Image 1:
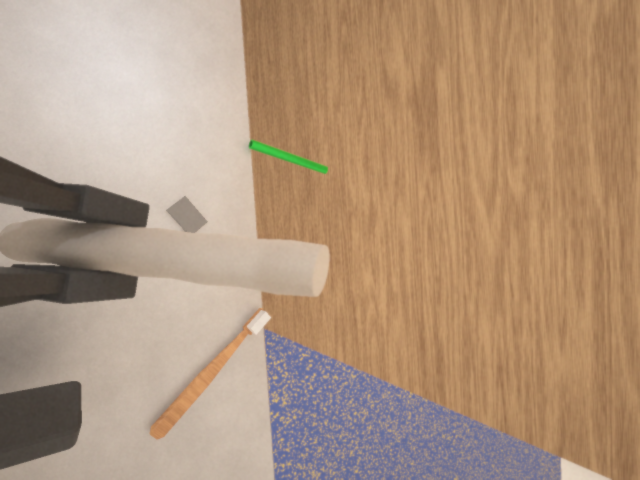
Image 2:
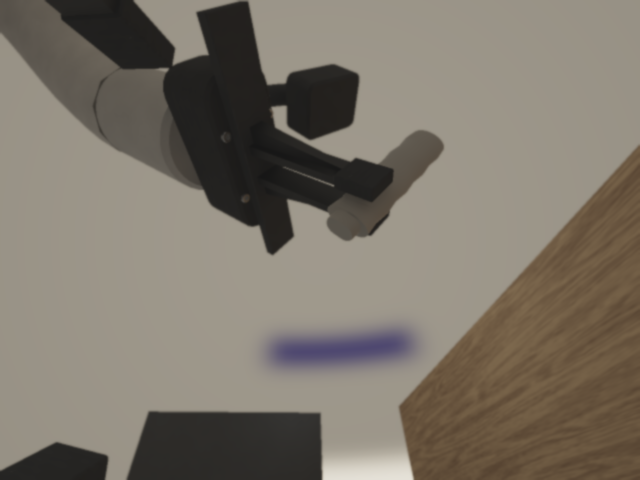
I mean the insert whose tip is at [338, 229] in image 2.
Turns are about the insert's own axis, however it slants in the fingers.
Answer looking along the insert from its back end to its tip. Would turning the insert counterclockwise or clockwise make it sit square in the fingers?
Clockwise
